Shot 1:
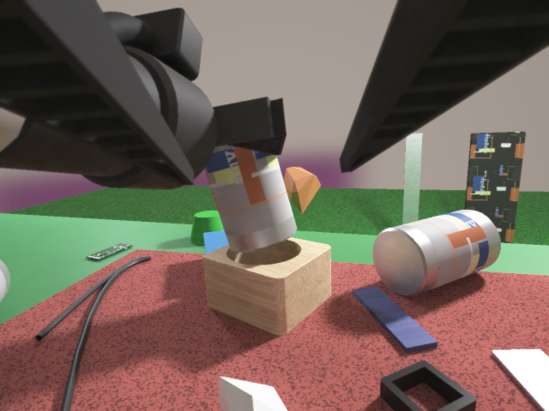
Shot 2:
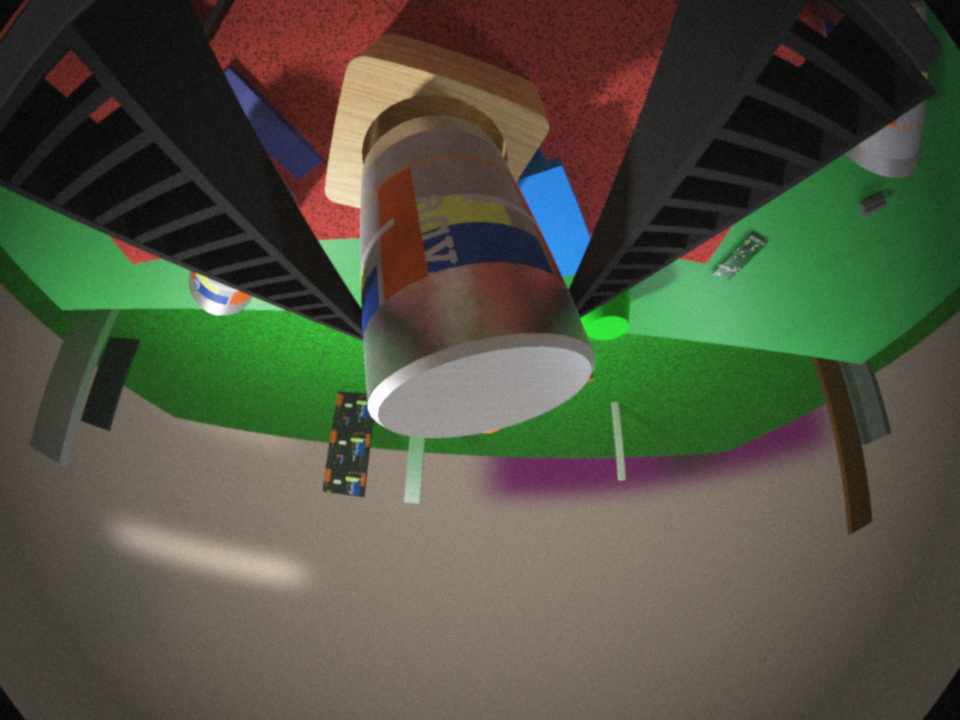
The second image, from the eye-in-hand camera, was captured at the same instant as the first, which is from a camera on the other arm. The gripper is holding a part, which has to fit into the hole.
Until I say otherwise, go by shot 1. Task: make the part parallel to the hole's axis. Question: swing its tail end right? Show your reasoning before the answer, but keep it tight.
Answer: Leading end at (264, 239)
50 mm back along its center line: (248, 187)
If it were straight, that would be at (260, 185)
The difference has a component of 12.8 px left
At about 1.14 px/mm, that's 12.8 / 1.14 = 11.2 mm
Its tail end leans asin(11.2 / 50) = 13° that way, so its leading end points right
Answer: yes
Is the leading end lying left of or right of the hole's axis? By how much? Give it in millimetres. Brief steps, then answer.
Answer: Leading end at (264, 239), hole at (263, 250)
Gap along the axis ≈ 8.9 mm
Pushed straight in, it lands at (264, 248)
Its miss has a component of 0.6 px right
Scale that way ≈ 1.1 px/mm
Offset = 0.6 / 1.1 = 0.5 mm
Answer: right, 0.5 mm
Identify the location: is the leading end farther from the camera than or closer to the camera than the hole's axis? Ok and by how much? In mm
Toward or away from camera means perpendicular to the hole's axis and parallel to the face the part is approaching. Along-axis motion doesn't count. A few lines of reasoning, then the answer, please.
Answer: Shot 1: leading end at (264, 239), hole at (263, 250)
Shot 2: leading end at (432, 176), hole at (433, 160)
Let g be the gap along the axis, d the offset away from shot 1's camera, and s the offset to the right in shot 1
s ≈ 0.6 mm
In shot 1 it looks 9.4 mm out along the axis: 0.93 g + 0.36 d = 9.4
In shot 2 it looks 1.1 mm across the axis (right is positive): 0.54 d - 0.84 s = 1.1
Solving: g = 9.0 mm, d = 3.0 mm
Answer: farther, 3.0 mm
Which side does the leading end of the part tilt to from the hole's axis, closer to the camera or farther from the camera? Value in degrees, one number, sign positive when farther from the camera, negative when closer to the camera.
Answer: -5
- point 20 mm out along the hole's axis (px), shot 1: (262, 229)
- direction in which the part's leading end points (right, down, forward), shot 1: [0.28, 0.95, 0.16]
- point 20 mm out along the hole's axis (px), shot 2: (427, 184)
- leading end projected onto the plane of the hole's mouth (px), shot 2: (434, 166)
